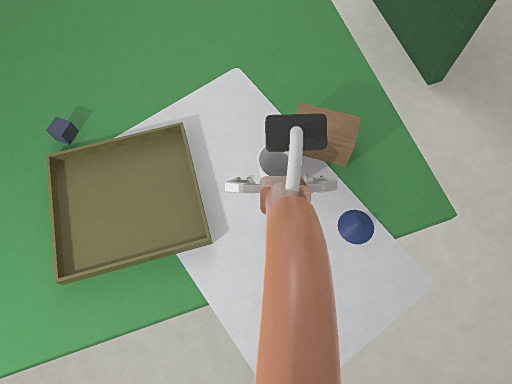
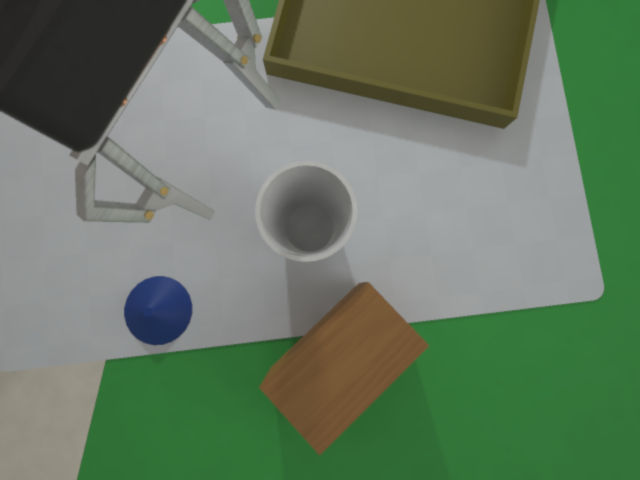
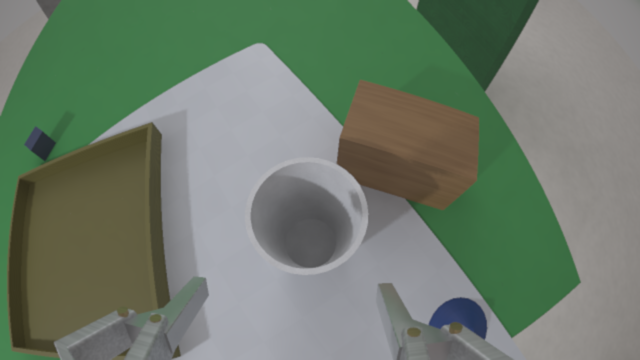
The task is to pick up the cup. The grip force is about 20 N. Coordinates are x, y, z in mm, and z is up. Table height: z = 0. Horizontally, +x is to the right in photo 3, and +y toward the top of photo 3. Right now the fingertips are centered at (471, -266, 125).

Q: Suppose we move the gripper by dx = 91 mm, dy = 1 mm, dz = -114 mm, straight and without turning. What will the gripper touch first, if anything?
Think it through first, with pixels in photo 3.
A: Path of the gripper's tip: (289, 293) to (412, 293)
Height above the table: 125 mm to 11 mm
Nothing is in the way.
Answer: Nothing
